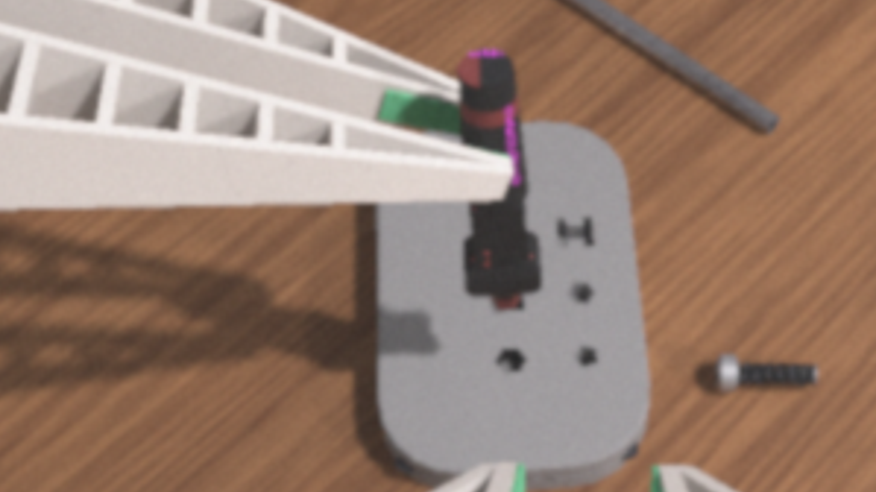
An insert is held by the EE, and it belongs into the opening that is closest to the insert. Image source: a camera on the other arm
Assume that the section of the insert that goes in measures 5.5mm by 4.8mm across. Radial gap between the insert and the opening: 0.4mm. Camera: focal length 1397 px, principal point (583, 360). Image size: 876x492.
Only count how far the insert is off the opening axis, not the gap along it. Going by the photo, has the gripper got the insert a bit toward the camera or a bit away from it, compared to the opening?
A bit toward the camera, 1 mm.
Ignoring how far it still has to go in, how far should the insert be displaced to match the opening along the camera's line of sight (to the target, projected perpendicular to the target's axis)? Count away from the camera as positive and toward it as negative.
+1 mm
